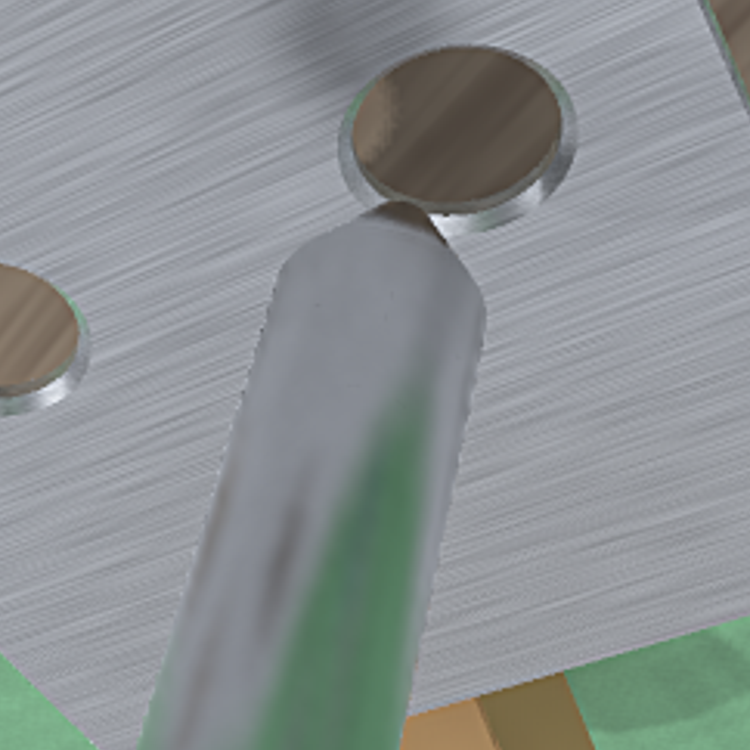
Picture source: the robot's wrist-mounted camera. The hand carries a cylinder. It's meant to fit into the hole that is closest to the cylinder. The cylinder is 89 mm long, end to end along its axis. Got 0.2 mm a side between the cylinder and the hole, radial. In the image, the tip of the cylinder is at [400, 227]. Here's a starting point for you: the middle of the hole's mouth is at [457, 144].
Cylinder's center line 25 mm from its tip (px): [348, 433]
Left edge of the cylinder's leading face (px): [366, 226]
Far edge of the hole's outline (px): [461, 225]
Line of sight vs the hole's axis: 39 deg
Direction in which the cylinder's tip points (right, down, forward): [0.23, -0.77, 0.59]
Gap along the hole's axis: 8.3 mm
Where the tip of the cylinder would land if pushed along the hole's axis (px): [396, 164]

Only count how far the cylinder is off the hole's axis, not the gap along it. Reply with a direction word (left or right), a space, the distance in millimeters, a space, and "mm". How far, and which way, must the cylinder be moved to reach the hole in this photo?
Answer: right 5.3 mm

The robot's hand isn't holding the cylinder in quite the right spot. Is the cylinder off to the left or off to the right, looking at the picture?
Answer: It's off to the left.

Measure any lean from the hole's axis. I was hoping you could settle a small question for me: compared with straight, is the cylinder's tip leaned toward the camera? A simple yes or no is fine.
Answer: No

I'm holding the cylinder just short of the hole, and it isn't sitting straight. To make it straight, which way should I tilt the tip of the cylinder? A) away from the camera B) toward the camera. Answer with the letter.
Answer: B

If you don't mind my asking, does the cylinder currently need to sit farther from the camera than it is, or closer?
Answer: closer

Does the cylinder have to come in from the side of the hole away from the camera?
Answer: Yes
